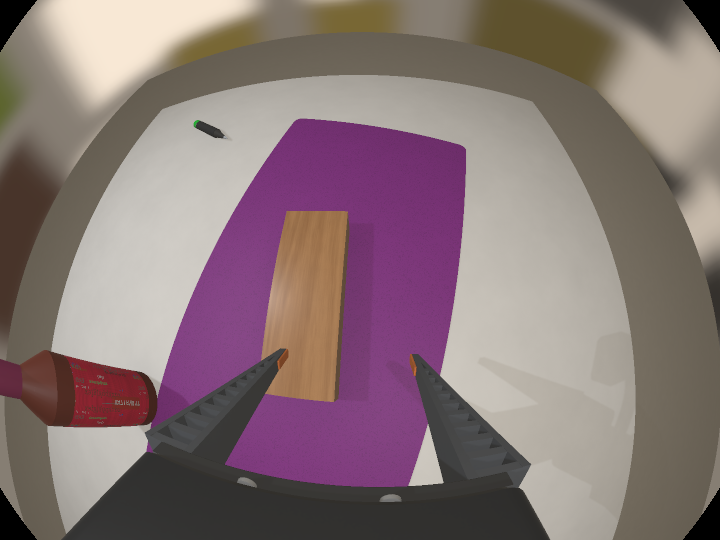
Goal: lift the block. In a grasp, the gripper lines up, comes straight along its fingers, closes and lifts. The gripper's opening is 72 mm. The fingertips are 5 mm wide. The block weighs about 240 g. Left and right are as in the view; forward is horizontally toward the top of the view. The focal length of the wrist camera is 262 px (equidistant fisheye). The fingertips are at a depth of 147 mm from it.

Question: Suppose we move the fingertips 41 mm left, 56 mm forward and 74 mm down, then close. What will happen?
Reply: It's held firmly, and lifts cleanly.

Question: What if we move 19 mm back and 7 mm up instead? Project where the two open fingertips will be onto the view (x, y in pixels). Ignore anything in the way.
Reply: (283, 384) and (412, 390)

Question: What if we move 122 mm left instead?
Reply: (146, 335) and (217, 350)

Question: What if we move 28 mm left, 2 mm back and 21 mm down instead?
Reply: (258, 355) and (361, 364)

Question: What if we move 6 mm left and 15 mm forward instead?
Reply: (280, 328) and (398, 333)

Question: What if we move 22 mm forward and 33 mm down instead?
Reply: (302, 327) and (400, 331)

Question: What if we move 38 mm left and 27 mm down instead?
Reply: (250, 353) and (348, 361)

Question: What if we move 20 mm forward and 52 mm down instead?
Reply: (308, 335) and (398, 338)

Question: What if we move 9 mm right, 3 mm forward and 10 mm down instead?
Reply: (307, 351) and (421, 354)
